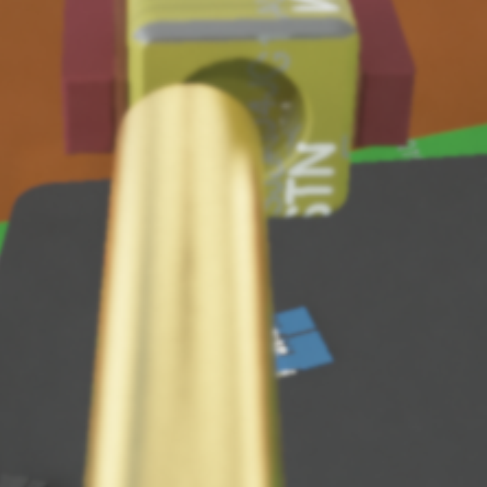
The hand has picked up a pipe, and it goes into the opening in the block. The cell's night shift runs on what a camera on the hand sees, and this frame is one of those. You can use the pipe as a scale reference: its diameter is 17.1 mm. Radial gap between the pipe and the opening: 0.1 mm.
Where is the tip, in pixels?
(188, 149)
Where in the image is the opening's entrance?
(236, 123)
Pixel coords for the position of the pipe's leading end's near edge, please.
(180, 85)
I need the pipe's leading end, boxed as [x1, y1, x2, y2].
[116, 85, 261, 210]
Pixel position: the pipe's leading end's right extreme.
(261, 142)
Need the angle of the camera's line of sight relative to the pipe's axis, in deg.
29.8°
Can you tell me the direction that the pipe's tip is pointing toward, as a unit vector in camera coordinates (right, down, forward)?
[0.05, -0.53, 0.85]
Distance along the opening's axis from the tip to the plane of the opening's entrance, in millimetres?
8.3 mm
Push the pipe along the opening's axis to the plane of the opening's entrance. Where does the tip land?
(185, 113)
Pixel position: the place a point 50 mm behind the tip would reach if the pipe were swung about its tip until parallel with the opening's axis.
(214, 443)
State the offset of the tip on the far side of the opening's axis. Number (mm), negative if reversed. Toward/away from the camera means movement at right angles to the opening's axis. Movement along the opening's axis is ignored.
-2.3
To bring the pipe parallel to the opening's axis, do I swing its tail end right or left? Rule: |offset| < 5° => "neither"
neither
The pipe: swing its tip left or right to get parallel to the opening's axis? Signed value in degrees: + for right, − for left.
-2.8
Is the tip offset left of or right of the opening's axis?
left
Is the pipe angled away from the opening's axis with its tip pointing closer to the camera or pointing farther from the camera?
farther
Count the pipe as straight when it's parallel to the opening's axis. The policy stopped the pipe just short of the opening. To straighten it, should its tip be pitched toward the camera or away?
Its tip should be pitched toward the camera.
